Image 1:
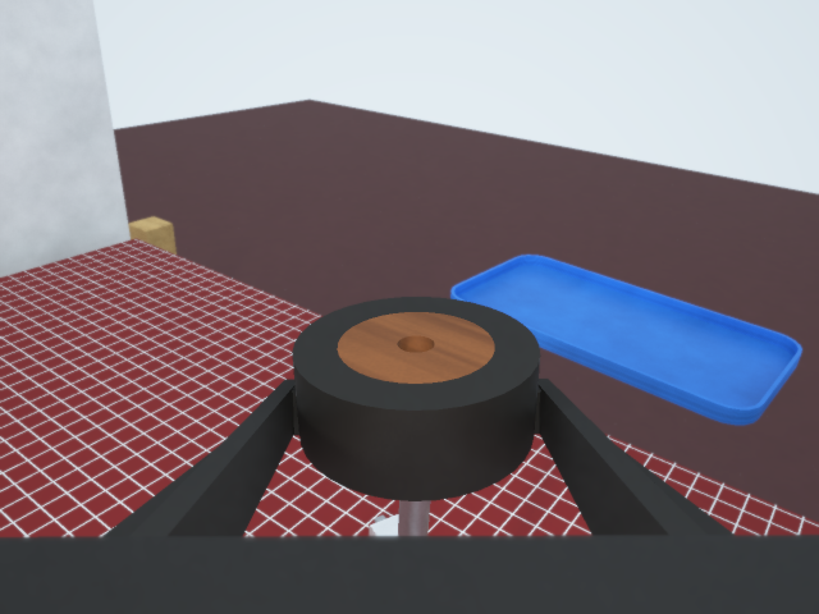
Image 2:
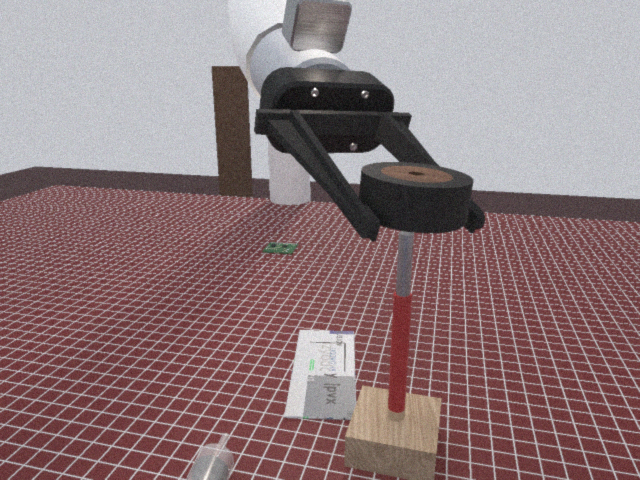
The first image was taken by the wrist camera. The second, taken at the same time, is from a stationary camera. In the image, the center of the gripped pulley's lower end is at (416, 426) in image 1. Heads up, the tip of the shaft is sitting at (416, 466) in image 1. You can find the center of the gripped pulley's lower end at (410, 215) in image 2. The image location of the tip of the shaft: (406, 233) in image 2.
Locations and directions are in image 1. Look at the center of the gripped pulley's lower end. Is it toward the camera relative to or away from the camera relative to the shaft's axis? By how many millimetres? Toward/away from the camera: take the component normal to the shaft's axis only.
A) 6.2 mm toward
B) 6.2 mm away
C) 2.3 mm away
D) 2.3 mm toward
C
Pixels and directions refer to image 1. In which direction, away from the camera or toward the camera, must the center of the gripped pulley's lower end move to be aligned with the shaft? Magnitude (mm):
Toward, 2.3 mm
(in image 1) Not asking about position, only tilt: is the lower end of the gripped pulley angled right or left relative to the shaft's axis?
Right
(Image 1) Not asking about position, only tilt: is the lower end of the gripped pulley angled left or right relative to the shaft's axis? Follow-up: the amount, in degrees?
Right, 3.0°
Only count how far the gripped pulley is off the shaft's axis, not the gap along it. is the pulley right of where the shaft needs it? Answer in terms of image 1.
no
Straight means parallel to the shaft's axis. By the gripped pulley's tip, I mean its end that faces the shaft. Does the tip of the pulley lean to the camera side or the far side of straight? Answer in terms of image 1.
It leans to the camera side, by 2.8°.
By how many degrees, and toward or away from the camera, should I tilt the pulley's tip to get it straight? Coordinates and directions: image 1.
2.8 degrees, away from the camera.
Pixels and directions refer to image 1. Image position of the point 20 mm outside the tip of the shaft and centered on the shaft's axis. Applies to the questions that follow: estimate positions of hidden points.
(421, 393)
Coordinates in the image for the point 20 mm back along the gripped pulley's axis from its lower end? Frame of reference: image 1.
(416, 347)
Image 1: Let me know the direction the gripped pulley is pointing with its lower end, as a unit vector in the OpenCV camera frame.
[0.01, 0.92, 0.40]
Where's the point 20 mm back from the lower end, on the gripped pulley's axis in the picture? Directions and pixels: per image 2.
(416, 175)
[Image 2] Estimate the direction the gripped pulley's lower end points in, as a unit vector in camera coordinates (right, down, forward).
[-0.07, 0.94, 0.35]
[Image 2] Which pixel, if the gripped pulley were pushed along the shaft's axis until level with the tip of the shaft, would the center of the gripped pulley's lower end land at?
(409, 234)
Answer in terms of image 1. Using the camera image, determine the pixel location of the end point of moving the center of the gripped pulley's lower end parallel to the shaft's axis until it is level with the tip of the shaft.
(414, 459)
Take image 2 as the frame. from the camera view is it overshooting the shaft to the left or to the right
to the right
